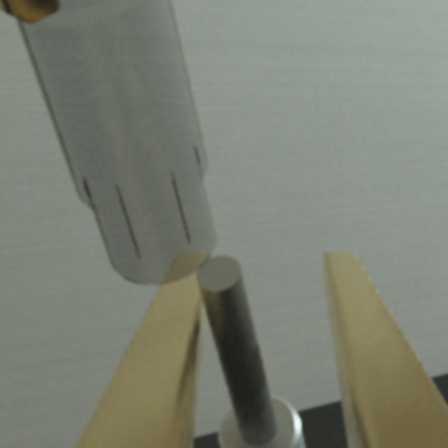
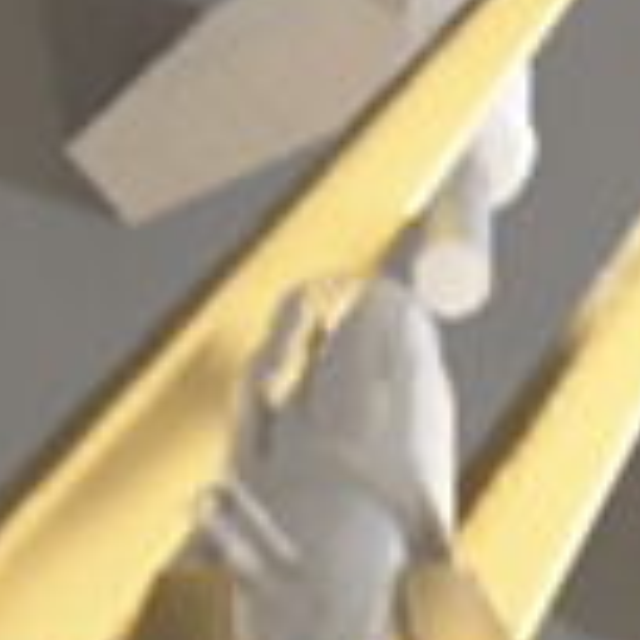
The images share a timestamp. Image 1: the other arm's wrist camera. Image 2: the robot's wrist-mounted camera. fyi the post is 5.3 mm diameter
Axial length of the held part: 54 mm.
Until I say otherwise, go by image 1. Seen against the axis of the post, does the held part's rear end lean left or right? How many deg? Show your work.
Leading end at (163, 244)
20 mm back along its center line: (121, 98)
If it were straight, that would be at (119, 100)
The difference has a component of 2.3 px right
At about 10.9 px/mm, that's 2.3 / 10.9 = 0.2 mm
Its rear end leans asin(0.2 / 20) = 1° that way, so its leading end points left
Answer: 1 deg right
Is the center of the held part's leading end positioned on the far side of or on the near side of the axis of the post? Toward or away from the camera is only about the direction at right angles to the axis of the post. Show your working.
Image 1: leading end at (163, 244), post at (218, 272)
Image 2: leading end at (348, 354), post at (451, 279)
Let g be the gap along the axis, d the offset away from image 1's camera, and s the offset to the right in image 1
s ≈ -5.0 mm
In image 1 it looks 4.4 mm out along the axis: 0.66 g + 0.75 d + 0.02 s = 4.4
In image 2 it looks 5.2 mm out along the axis: 0.31 g - 0.86 d + 0.41 s = 5.2
Solving: g = 11.6 mm, d = -4.2 mm
Answer: near side
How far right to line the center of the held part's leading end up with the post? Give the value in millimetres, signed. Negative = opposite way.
5.0
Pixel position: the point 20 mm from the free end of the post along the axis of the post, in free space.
(186, 148)
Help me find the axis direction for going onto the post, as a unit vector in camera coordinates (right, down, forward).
[0.14, 0.75, 0.65]
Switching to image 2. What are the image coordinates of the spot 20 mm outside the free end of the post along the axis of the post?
(446, 380)
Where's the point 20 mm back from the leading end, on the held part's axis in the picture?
(335, 468)
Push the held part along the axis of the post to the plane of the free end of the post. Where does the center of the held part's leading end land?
(357, 296)
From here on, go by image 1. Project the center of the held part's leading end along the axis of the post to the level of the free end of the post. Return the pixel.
(183, 313)
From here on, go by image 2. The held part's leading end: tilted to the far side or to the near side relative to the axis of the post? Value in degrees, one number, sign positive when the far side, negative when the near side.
1
